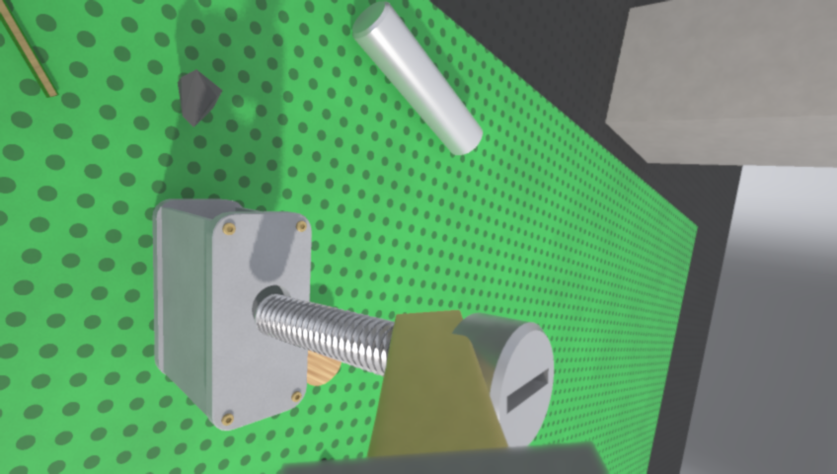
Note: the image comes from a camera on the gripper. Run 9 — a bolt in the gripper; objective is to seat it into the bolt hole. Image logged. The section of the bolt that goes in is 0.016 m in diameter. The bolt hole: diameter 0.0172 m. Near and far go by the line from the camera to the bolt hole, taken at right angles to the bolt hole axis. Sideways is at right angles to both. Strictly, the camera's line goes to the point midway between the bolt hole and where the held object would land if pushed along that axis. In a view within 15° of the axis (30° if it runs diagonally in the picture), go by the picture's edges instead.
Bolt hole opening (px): [272, 306]
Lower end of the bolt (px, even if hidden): [272, 314]
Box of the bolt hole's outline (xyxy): [251, 284, 291, 327]
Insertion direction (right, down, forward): [-0.72, -0.14, 0.68]
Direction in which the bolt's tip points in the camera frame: [-0.78, -0.06, 0.63]
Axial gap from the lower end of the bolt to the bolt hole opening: 12 mm
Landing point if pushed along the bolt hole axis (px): [257, 306]
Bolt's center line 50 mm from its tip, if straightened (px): [355, 357]
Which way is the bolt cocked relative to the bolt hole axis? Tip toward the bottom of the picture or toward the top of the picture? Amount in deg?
Down, 6 deg
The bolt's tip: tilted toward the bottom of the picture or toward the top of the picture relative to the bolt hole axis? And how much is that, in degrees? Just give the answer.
Down, 6 deg
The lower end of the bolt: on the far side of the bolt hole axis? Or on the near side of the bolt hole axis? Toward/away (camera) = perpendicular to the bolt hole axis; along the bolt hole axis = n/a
Near side
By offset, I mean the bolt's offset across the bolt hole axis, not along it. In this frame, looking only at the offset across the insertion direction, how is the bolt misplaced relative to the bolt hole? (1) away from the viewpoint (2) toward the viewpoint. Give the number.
2
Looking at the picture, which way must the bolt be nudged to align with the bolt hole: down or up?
Up
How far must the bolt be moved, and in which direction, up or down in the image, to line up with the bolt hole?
3 mm up
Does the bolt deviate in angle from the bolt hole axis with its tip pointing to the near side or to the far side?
Near side
